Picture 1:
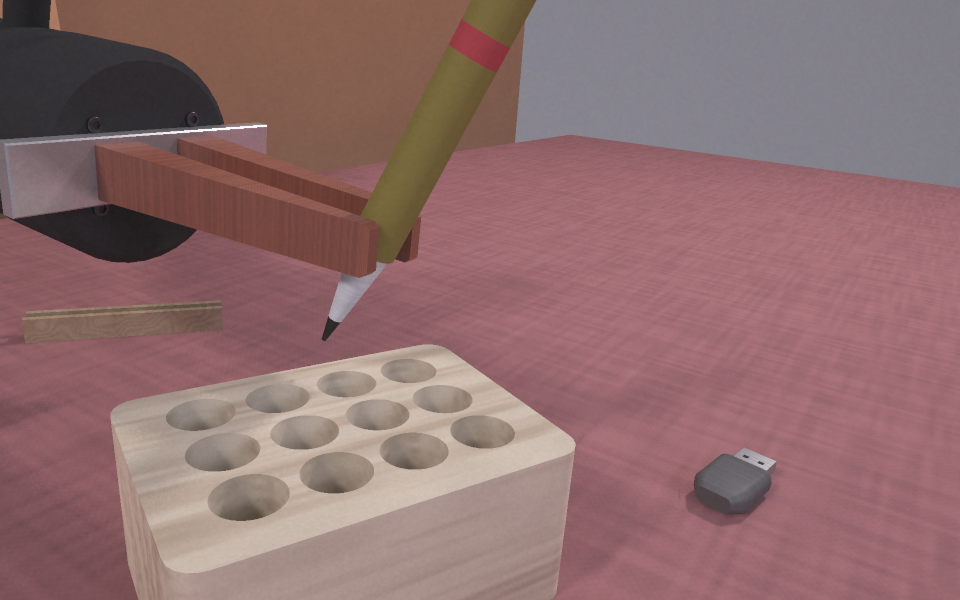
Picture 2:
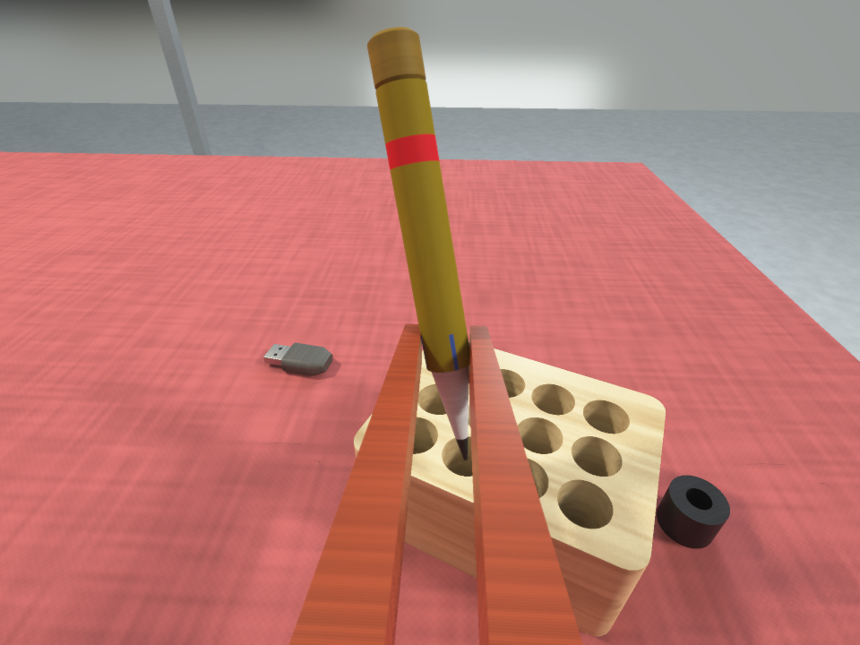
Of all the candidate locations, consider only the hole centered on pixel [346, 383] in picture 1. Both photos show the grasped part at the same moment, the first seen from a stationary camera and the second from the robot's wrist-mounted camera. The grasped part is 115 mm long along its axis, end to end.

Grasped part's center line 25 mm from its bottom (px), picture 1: (363,265)
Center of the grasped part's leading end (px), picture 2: (465,459)
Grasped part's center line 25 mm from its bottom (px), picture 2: (452,381)

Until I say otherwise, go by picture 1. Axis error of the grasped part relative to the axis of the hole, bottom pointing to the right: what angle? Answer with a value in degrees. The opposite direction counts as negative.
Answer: -24

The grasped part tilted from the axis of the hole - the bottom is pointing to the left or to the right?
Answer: Left
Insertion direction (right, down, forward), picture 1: [-0.07, 0.94, 0.34]
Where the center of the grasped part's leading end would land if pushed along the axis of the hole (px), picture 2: (464,479)
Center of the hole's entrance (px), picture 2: (466,455)
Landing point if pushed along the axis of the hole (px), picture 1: (324,373)
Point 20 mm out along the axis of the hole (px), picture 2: (469,413)

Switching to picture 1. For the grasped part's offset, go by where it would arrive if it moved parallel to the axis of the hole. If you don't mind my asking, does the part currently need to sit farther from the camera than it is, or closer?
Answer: closer
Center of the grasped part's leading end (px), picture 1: (323,339)

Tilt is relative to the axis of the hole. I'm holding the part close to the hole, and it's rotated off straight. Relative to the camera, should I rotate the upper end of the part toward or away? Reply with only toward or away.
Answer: away

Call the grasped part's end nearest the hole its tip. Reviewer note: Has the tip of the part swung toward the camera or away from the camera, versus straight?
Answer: The tip has swung 8° away from the camera.
